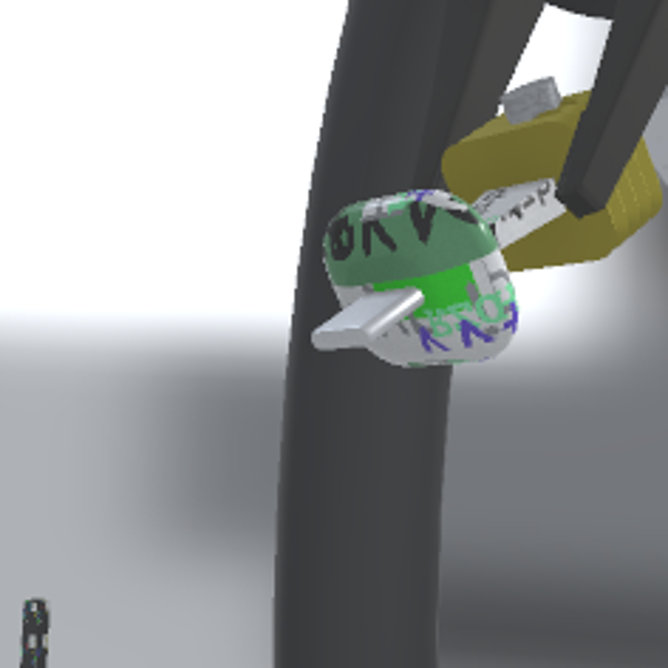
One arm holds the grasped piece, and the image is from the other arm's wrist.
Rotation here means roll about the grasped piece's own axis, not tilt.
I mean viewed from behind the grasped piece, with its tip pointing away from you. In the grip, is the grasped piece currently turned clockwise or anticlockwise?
Anticlockwise
